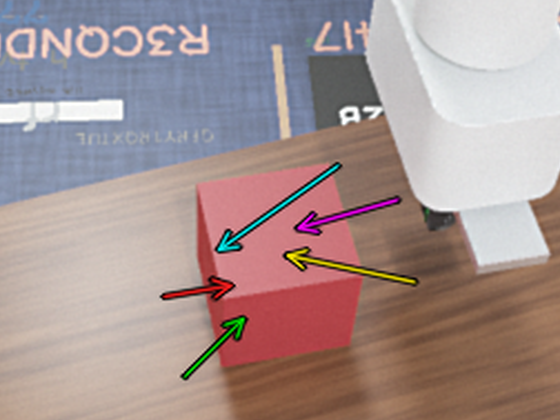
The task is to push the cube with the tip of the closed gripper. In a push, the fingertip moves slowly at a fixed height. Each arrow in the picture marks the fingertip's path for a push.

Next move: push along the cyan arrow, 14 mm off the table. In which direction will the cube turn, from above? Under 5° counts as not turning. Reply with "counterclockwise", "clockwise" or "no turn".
counterclockwise
